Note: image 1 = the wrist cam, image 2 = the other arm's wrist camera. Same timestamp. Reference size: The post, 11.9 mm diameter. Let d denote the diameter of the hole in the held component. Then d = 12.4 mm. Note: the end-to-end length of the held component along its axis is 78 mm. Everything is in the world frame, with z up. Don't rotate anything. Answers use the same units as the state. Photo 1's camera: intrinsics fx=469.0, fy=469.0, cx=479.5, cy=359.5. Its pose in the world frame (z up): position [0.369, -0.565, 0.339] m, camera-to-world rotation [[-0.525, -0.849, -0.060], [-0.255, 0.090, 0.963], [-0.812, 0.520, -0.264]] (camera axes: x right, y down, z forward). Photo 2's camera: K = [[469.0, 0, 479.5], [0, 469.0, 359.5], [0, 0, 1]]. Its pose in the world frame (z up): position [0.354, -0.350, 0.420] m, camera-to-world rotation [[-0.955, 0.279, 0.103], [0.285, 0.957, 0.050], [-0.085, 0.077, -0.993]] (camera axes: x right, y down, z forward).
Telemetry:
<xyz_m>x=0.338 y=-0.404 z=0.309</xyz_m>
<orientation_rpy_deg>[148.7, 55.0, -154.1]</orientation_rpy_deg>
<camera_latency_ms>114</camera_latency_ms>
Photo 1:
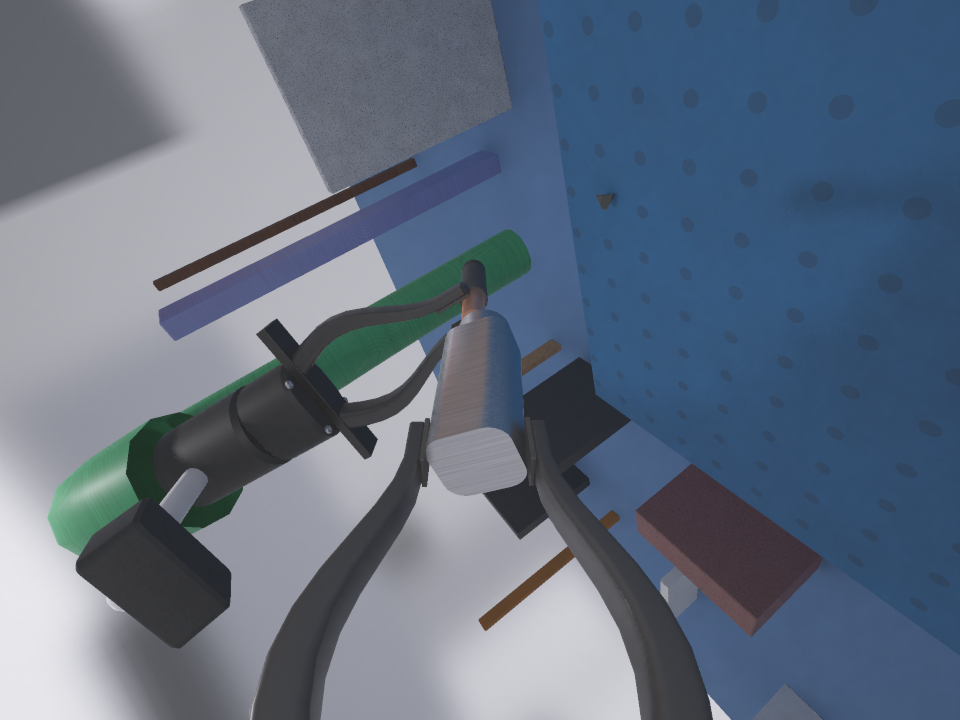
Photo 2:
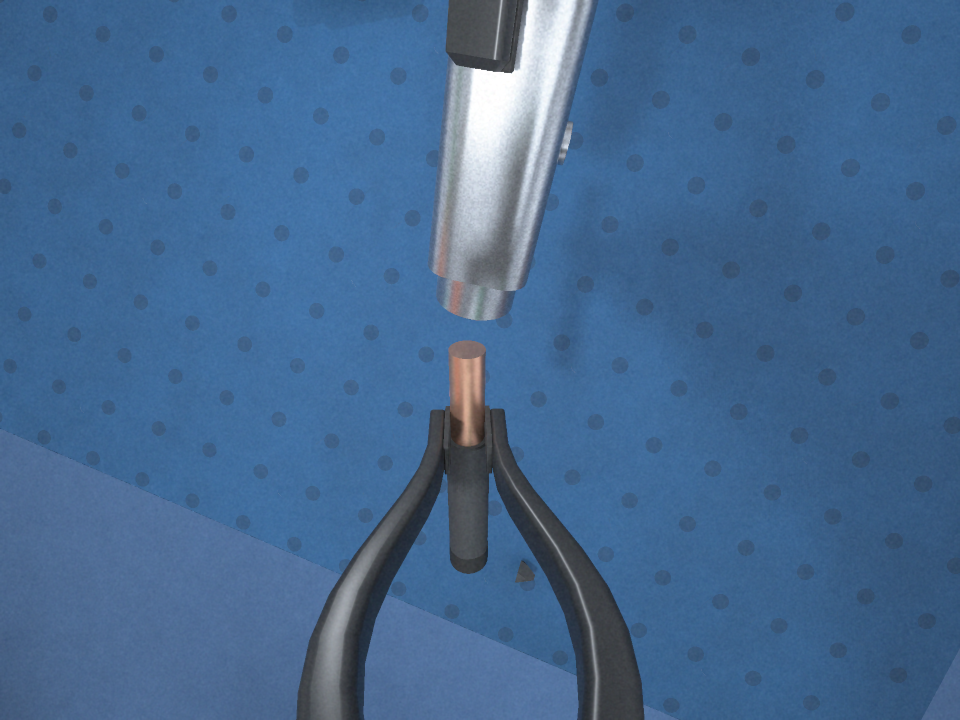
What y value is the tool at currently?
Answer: -0.404
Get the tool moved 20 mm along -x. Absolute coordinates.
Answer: x=0.318 y=-0.404 z=0.309
